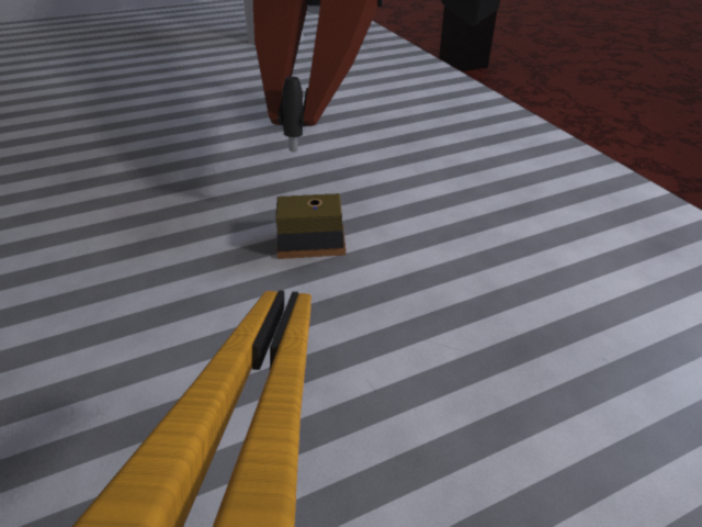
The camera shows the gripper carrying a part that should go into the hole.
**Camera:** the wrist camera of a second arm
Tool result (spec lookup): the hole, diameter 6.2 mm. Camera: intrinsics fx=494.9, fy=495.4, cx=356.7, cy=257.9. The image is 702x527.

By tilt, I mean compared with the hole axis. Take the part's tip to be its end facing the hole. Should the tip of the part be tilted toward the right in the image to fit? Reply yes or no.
yes

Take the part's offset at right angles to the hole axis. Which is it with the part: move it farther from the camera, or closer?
Move it closer to the camera, 26 mm.

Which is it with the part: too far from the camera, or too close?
Too far from the camera, 26 mm.

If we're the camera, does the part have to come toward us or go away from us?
toward us

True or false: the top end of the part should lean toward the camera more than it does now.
True

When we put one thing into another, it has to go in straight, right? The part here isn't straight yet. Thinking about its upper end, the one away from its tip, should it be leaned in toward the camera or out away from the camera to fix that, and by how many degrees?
In toward the camera, 4 degrees.

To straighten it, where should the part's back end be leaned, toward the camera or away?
It should be leaned toward the camera.

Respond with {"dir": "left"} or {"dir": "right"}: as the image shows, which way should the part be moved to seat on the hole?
{"dir": "right"}

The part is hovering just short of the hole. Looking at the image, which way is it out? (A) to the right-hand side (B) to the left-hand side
B

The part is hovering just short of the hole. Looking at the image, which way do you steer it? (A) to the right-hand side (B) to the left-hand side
A
